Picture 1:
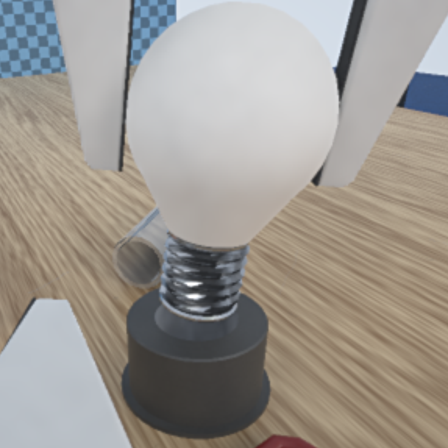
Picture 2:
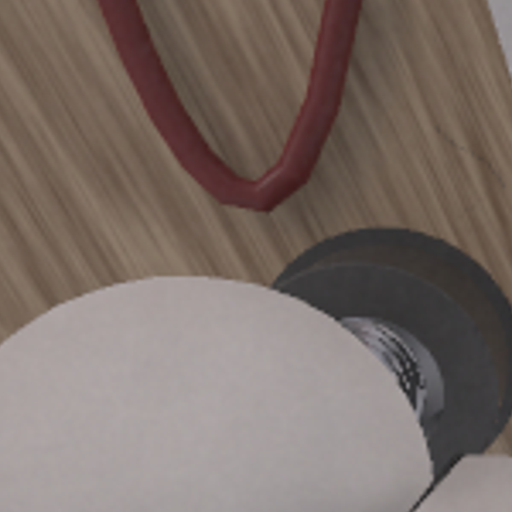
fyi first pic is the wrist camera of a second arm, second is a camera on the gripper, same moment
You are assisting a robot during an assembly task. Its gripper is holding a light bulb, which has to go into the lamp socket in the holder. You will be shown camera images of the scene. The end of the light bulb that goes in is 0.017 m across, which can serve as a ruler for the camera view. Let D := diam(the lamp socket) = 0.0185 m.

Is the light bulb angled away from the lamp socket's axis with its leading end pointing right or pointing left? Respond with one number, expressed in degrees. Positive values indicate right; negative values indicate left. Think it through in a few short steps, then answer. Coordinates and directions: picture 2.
Leading end at (354, 385)
30 mm back along its center line: (243, 470)
If it were straight, that would be at (285, 468)
The difference has a component of 42.3 px left
At about 11.89 px/mm, that's 42.3 / 11.89 = 3.6 mm
Its back end leans asin(3.6 / 30) = 7° that way, so its leading end points right
=> 7
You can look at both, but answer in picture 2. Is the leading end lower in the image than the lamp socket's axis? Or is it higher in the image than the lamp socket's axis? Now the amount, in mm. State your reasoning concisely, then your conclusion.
Leading end at (354, 385), lamp socket at (364, 393)
Gap along the axis ≈ 5.1 mm
Pushed straight in, it lands at (363, 375)
Its miss has a component of 18.3 px up in the image
Scale that way ≈ 8.24 px/mm
Offset = 18.3 / 8.24 = 2.2 mm
=> Higher, 2.2 mm
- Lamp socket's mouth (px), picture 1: (196, 316)
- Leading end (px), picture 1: (197, 302)
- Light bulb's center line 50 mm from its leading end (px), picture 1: (240, 46)
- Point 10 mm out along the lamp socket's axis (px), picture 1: (197, 277)
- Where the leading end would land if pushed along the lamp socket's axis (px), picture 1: (197, 322)
